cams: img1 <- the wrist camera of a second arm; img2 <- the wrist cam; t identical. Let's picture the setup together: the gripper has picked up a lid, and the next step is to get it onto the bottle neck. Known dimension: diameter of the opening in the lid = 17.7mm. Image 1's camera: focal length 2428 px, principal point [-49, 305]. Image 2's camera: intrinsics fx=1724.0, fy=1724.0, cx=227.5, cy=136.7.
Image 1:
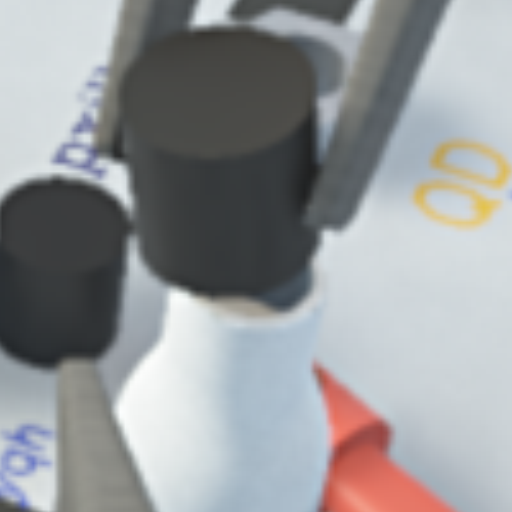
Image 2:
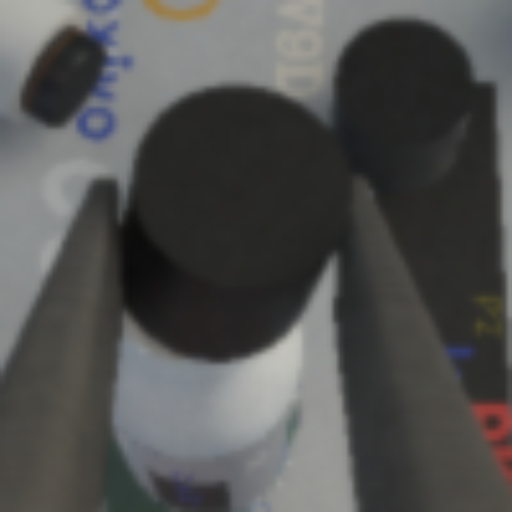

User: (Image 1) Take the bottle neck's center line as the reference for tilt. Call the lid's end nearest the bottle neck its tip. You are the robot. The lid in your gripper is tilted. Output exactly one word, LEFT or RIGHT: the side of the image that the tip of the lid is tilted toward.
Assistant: RIGHT
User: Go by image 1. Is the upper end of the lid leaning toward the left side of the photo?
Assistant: Yes
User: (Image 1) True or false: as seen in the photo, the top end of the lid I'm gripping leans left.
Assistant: True
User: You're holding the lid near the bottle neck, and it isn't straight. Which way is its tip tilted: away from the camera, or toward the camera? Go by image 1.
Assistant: away
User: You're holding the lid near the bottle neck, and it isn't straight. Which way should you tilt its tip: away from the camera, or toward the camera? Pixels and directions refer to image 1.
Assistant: toward
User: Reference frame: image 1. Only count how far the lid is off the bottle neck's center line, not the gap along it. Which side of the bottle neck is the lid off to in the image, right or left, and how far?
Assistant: Left, 3.3 mm
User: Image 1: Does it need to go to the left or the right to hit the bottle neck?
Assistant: right
